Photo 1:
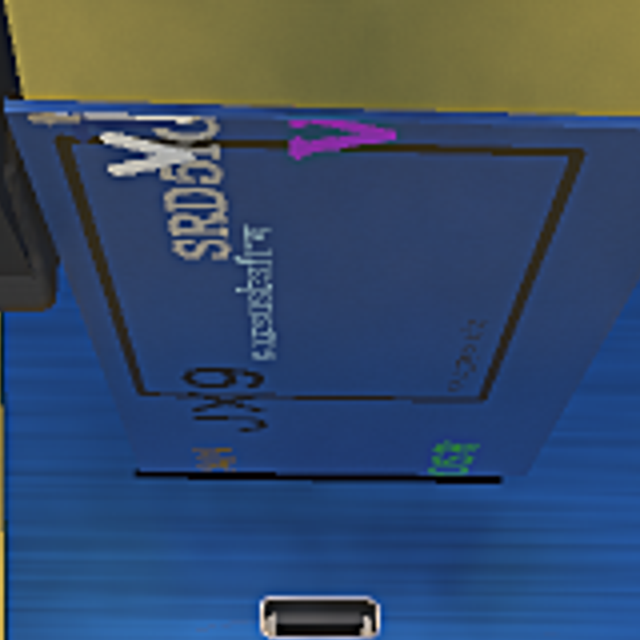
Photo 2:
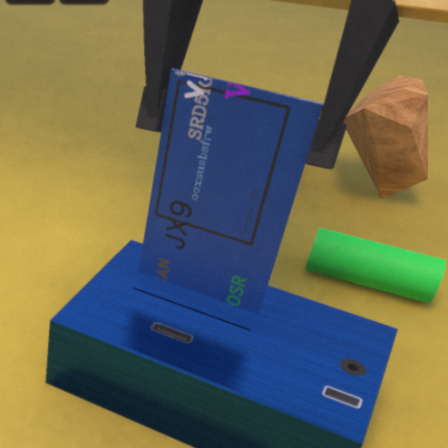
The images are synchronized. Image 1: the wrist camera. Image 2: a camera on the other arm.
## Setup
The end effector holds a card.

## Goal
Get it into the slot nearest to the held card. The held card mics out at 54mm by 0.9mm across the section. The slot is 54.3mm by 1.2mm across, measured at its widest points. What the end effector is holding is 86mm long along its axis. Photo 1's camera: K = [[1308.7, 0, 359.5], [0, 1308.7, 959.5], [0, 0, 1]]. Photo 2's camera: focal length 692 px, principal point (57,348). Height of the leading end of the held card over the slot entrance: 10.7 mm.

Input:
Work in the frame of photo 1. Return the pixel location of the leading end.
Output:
(334,470)
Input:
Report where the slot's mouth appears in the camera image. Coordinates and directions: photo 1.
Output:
(319,476)
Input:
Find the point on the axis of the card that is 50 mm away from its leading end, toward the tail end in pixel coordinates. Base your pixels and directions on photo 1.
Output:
(349,319)
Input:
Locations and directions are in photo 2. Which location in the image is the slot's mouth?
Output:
(190,308)
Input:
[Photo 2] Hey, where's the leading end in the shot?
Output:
(196,292)
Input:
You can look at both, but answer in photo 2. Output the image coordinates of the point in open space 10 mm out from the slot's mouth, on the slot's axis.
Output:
(194,289)
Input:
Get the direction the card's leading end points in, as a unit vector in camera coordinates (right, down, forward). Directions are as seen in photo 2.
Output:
[-0.06, 0.77, 0.63]
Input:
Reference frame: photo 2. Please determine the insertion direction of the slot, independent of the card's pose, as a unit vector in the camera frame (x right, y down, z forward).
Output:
[-0.06, 0.77, 0.63]
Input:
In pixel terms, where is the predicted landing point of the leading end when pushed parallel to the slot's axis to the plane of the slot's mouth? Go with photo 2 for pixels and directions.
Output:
(192,312)
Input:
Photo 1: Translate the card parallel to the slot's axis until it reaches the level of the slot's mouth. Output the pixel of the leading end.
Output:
(332,493)
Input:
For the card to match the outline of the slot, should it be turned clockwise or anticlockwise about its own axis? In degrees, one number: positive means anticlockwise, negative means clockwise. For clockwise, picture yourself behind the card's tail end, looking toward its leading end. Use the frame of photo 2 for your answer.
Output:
0
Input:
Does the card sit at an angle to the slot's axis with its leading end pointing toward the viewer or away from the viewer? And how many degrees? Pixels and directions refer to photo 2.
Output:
0 degrees
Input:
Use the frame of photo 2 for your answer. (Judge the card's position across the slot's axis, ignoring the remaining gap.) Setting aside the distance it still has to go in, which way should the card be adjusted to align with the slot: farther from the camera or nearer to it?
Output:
Farther
